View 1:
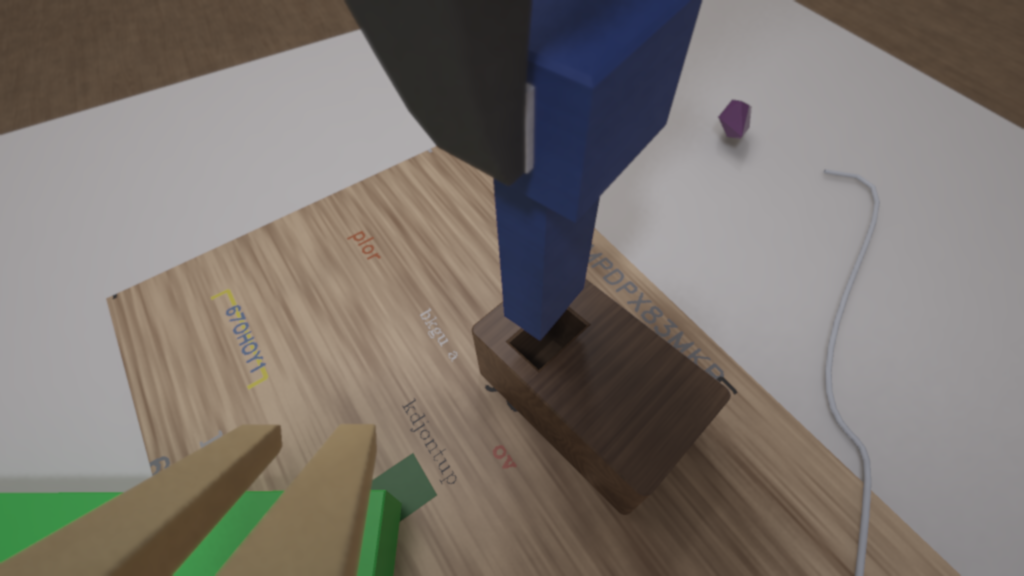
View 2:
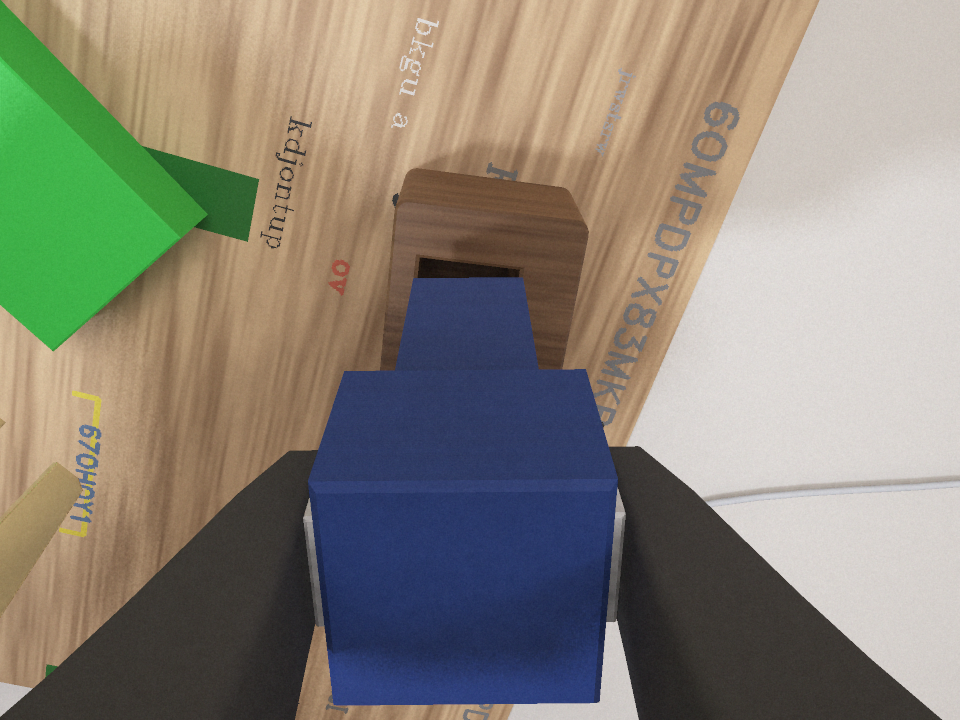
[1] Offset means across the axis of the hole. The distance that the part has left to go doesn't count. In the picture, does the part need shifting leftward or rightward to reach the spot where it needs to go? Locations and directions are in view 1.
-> It needs shifting rightward.

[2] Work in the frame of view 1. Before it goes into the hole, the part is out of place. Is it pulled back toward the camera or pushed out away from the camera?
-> Pushed out

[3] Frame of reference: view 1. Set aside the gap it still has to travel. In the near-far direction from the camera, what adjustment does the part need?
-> Move it nearer the camera.

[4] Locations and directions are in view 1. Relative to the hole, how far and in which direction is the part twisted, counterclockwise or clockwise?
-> It's twisted 8° counterclockwise.

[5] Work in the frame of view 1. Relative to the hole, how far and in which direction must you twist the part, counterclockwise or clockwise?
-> Twist it 8° clockwise.

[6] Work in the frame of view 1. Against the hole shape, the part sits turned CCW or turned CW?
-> CCW
